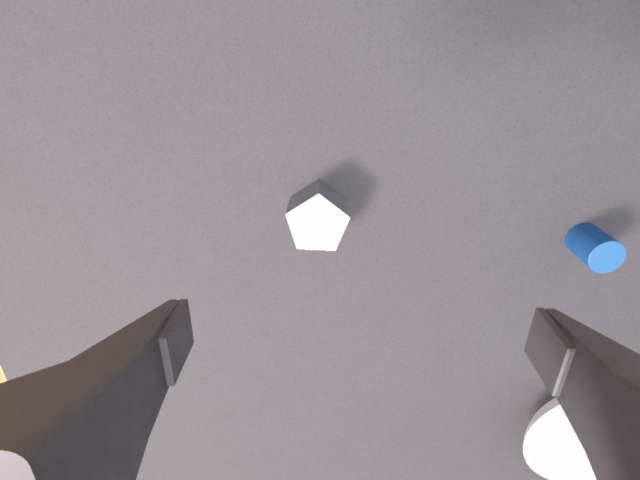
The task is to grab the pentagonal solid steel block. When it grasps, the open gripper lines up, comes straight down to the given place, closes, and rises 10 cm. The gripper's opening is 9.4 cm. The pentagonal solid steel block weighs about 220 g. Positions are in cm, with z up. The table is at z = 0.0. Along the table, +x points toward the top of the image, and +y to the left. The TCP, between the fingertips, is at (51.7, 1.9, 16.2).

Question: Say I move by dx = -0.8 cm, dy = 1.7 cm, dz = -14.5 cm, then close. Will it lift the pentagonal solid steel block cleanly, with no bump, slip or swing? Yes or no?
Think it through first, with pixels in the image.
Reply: Open fingertips: (237, 185) and (393, 188)
Their height above the table: 1.6 cm
Way in: clear.
The fingers overlap it by 1.4 cm from their tips.
They meet a corner or a slope.
That's too steep for friction to hold.
Answer: No
